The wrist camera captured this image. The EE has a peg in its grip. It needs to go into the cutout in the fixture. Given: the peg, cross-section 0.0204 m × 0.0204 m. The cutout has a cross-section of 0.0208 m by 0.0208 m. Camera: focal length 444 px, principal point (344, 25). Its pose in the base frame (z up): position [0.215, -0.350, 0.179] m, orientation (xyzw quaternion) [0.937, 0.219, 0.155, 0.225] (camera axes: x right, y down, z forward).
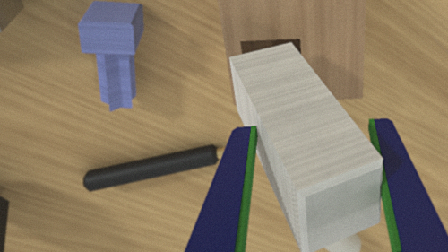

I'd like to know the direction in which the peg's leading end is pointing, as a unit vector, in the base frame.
[-0.21, -0.16, -0.96]
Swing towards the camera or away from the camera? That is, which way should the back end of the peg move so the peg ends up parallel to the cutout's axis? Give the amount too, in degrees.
6° away
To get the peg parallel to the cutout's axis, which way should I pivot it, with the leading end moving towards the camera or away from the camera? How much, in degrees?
6° towards
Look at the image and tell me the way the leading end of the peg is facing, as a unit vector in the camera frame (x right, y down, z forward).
[-0.44, -0.41, 0.80]
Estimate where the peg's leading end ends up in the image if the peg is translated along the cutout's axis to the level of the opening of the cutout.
(265, 54)
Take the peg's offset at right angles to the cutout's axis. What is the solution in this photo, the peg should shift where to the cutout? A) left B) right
B
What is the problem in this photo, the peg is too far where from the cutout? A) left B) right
A
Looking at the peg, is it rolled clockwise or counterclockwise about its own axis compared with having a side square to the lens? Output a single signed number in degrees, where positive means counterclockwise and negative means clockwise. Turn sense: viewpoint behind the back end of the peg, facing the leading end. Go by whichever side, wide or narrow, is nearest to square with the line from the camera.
-20
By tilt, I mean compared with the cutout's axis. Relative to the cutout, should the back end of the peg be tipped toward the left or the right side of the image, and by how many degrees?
Toward the left side, 21 degrees
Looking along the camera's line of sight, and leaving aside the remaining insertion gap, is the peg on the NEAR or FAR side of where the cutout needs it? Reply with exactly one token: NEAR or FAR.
NEAR
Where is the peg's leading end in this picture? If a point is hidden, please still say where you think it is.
(263, 74)
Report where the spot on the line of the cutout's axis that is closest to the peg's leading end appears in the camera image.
(270, 84)
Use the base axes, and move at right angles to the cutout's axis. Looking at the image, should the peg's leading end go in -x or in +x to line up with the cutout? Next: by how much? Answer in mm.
4.1 mm +x
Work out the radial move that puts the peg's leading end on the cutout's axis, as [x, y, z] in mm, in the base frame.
[4.1, -2.8, 0.2]
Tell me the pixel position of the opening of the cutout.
(272, 64)
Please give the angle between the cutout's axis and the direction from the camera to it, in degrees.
35
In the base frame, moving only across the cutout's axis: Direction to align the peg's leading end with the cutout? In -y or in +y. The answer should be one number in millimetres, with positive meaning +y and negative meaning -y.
-2.8
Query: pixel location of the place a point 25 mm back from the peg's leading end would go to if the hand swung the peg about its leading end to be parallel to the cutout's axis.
(256, 126)
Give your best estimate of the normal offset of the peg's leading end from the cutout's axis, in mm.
5.0
